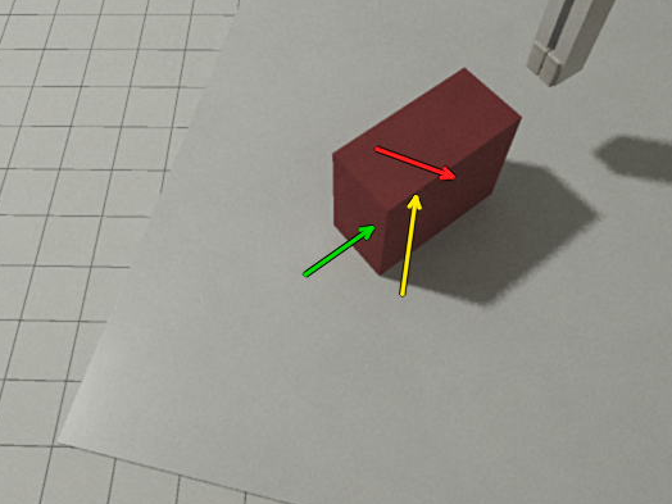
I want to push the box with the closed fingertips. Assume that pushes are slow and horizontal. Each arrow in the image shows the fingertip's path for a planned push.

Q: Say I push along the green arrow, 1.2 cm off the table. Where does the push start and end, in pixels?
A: From (305, 274) to (371, 227)

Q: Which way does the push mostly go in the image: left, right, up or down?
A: right

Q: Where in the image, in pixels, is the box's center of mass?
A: (420, 175)

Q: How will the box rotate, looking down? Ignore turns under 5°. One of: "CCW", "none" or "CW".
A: none
